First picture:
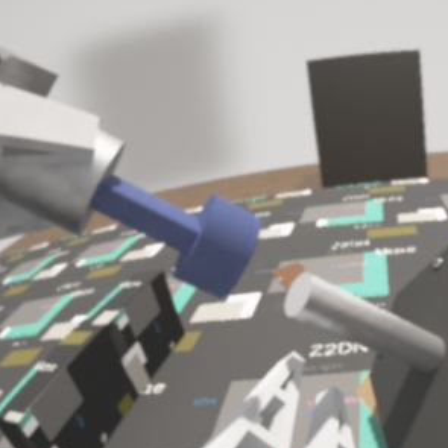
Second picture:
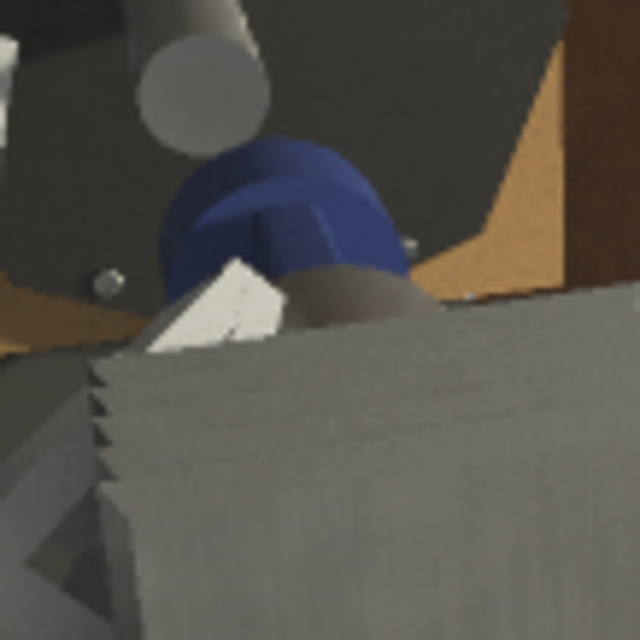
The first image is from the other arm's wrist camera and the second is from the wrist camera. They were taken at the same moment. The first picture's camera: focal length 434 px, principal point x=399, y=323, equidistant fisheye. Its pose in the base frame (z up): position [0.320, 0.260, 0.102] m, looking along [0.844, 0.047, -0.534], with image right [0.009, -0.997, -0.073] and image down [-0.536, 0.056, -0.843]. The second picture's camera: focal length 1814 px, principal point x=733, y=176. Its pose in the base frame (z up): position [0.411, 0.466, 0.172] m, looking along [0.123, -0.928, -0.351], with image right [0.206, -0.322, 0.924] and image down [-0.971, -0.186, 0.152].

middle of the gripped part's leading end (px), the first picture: x=238, y=257
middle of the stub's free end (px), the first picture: x=297, y=294
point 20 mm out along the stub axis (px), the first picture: x=240, y=268
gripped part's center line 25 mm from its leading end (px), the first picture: x=152, y=215
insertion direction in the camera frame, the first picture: [0.69, 0.34, 0.64]
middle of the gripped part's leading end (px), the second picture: x=274, y=244
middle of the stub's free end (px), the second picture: x=204, y=95
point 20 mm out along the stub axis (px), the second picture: x=220, y=152
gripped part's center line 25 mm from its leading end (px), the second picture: x=308, y=334
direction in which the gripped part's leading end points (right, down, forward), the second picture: [-0.35, -0.30, 0.89]
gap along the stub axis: 24.8 mm
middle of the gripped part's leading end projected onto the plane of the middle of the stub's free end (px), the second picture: x=249, y=165
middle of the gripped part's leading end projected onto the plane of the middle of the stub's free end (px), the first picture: x=314, y=293

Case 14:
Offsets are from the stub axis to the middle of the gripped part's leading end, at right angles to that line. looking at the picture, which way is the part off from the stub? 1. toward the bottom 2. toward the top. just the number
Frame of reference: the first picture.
2

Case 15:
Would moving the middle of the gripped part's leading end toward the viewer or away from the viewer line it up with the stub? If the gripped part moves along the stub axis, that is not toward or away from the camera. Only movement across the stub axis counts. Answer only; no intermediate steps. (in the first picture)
away

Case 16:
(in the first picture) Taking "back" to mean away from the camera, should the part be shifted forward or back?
back

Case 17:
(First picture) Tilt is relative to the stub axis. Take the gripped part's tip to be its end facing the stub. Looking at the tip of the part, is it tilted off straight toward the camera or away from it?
Toward

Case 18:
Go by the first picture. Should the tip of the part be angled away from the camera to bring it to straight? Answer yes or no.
yes
